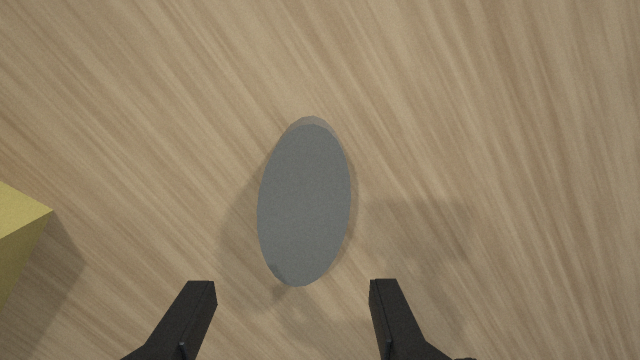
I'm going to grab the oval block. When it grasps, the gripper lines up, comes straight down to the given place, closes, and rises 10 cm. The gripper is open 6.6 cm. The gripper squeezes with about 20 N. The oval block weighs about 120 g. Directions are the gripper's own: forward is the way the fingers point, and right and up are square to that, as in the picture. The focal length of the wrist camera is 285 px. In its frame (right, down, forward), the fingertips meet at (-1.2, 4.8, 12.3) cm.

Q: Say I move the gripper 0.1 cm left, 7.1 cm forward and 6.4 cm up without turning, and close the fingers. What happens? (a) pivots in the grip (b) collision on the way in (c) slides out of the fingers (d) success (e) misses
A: c
